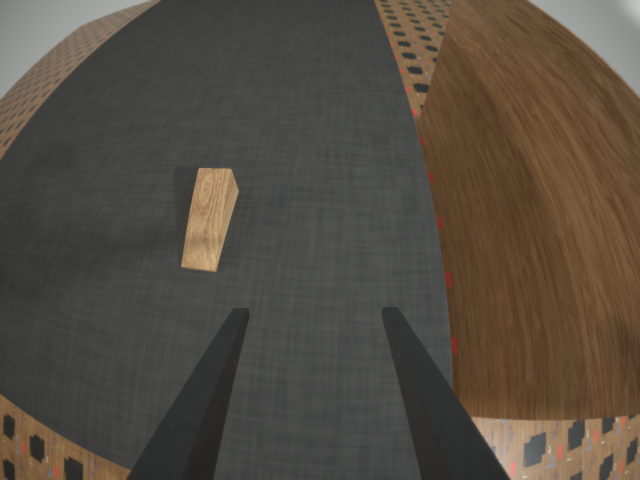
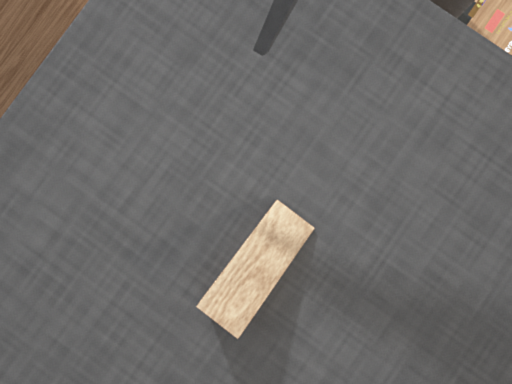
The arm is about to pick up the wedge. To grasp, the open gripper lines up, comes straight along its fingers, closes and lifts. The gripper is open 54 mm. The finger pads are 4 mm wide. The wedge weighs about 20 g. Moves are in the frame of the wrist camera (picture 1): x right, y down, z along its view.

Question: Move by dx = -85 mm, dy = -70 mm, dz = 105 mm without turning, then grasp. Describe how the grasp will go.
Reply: It's held firmly, and lifts cleanly.

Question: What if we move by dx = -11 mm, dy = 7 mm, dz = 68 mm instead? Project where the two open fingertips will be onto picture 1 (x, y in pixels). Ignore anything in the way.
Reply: (257, 296) and (342, 297)

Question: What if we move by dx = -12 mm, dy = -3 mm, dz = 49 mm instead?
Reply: (249, 284) and (343, 285)

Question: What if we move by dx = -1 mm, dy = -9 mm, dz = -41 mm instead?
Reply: (209, 315) and (411, 314)

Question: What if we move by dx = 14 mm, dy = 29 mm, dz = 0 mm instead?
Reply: (285, 377) and (410, 372)

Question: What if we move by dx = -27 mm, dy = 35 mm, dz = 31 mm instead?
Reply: (217, 357) and (315, 361)

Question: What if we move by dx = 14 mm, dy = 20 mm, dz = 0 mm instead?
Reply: (285, 357) and (412, 352)

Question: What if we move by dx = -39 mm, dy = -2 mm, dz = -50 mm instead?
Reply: (89, 332) and (262, 352)

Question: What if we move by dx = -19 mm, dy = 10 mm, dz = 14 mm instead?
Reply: (218, 323) and (333, 326)
